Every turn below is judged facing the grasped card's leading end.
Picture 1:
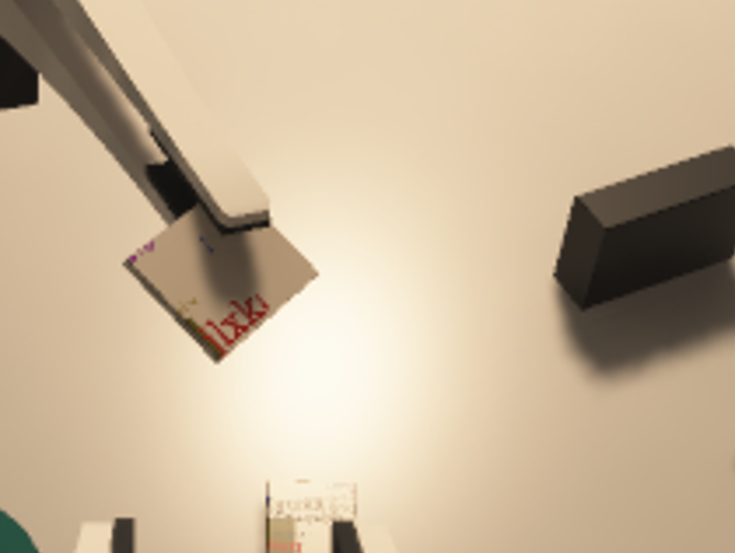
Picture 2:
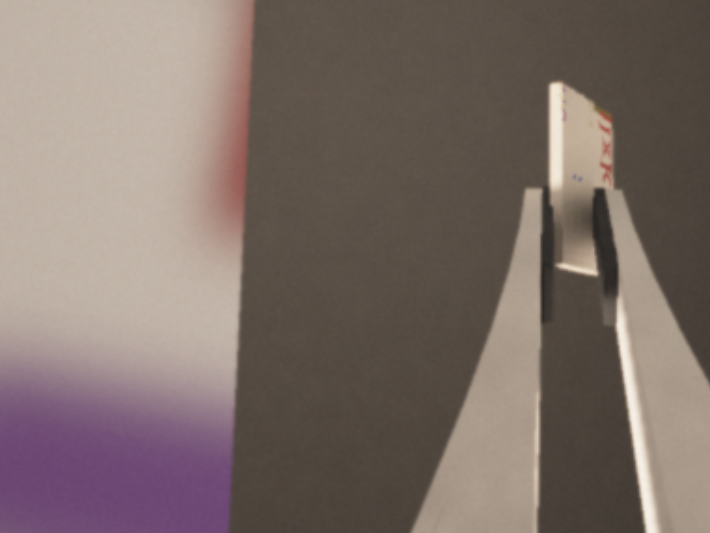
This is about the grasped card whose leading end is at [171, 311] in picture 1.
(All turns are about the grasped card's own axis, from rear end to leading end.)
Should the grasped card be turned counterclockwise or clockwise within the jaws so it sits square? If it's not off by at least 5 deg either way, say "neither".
Counterclockwise
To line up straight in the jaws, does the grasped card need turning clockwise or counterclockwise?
Counterclockwise
